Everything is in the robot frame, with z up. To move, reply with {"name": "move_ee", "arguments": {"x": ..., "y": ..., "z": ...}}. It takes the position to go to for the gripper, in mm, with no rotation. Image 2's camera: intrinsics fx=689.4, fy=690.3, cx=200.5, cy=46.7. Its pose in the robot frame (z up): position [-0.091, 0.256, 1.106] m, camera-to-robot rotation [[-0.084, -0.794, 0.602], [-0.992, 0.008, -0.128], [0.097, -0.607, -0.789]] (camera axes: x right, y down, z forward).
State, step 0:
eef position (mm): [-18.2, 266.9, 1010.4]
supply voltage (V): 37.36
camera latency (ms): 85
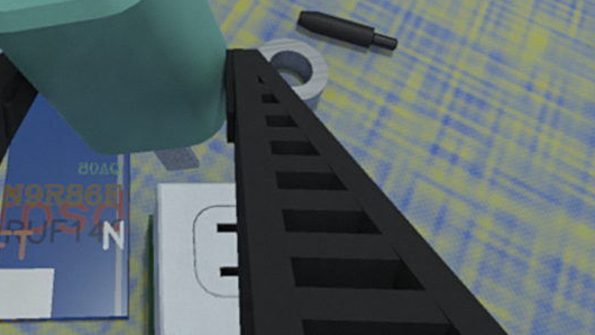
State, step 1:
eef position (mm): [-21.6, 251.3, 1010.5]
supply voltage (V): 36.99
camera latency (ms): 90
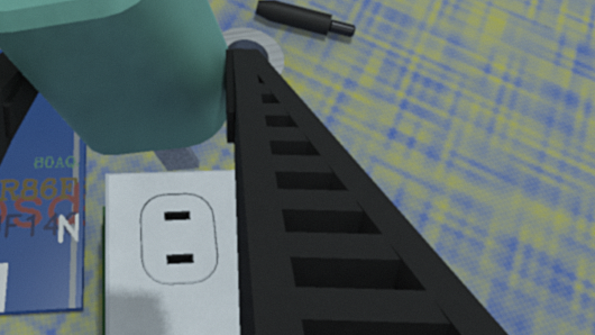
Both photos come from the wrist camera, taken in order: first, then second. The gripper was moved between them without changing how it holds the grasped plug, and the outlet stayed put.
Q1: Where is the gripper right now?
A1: [-21.6, 251.3, 1010.5]
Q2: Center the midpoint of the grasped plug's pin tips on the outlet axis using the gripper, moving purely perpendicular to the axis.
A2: {"name": "move_ee", "arguments": {"x": -14.7, "y": 247.3, "z": 1010.5}}
